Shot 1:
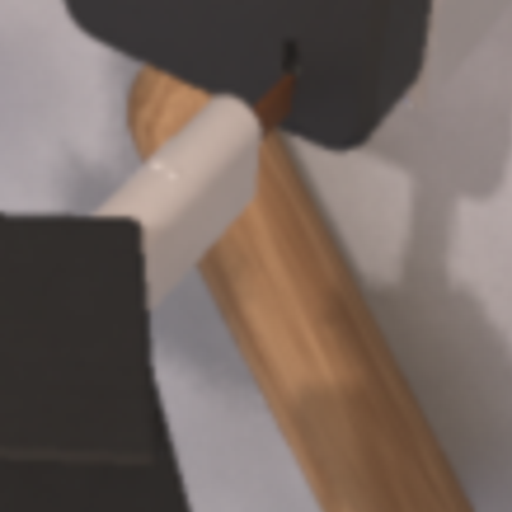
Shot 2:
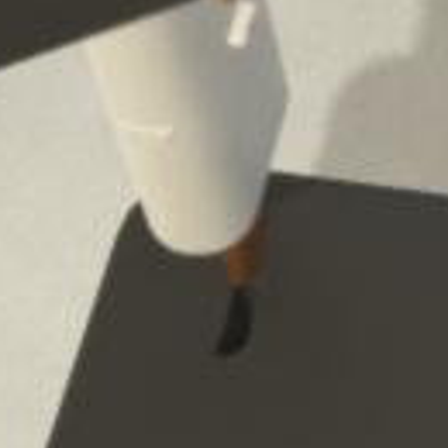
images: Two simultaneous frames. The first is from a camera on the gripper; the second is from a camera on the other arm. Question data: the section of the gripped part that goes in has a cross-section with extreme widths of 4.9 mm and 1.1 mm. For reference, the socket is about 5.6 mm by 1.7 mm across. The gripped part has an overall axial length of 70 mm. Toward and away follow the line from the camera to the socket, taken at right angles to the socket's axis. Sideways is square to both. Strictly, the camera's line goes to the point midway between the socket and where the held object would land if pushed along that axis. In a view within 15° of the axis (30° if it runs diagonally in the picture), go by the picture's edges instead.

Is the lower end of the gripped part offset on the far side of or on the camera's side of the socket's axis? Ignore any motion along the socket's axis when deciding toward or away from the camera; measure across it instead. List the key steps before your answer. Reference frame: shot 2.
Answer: Shot 2: tip at (251, 254), socket at (239, 314)
Shot 1: tip at (288, 91), socket at (289, 59)
Let g be the gap along the axis, d the offset away from shot 2's camera, and s the offset to the right in shot 2
s ≈ 1.8 mm
In shot 2 it looks 3.3 mm out along the axis: 0.48 g + 0.88 d - 0.01 s = 3.3
In shot 1 it looks 2.6 mm out along the axis: 0.68 g + 0.37 d + 0.63 s = 2.6
Solving: g = 0.1 mm, d = 3.7 mm
=> Far side
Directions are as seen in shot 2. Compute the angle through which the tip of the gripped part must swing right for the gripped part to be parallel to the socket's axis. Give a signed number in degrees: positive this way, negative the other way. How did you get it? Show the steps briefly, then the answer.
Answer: Tip at (251, 254)
20 mm back along its center line: (199, 82)
If it were straight, that would be at (199, 82)
The difference has a component of 0.0 px right
At about 18.27 px/mm, that's 0.0 / 18.27 = 0.0 mm
Its rear end leans asin(0.0 / 20) = 0° that way
=> 0
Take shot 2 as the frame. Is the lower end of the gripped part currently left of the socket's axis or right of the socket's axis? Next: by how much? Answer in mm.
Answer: 1.8 mm right
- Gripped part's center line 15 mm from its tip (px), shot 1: (218, 163)
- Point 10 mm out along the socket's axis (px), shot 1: (244, 105)
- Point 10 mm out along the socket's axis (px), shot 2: (214, 235)
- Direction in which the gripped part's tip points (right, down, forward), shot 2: [0.04, 0.62, 0.79]
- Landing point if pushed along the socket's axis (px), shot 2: (251, 255)
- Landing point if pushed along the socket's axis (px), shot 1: (289, 90)
